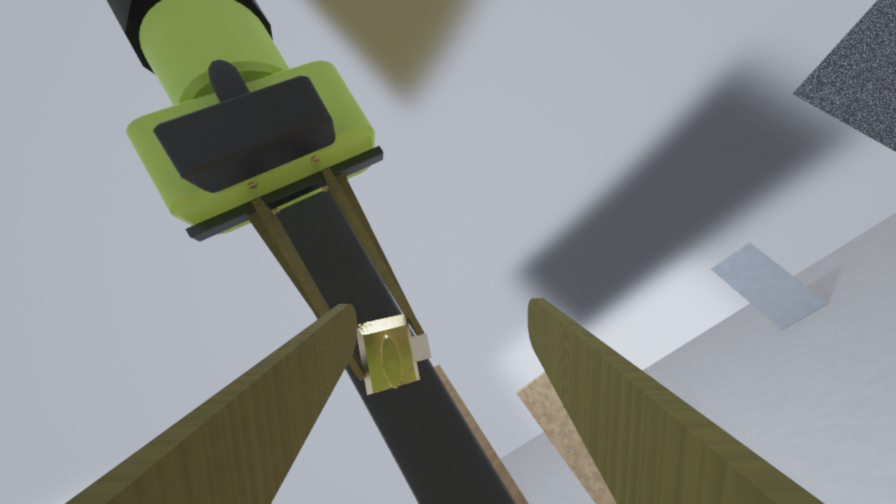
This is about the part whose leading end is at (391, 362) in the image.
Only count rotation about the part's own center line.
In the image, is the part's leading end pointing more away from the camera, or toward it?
toward
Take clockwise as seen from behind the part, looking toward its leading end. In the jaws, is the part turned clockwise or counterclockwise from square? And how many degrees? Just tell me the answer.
counterclockwise, 20°
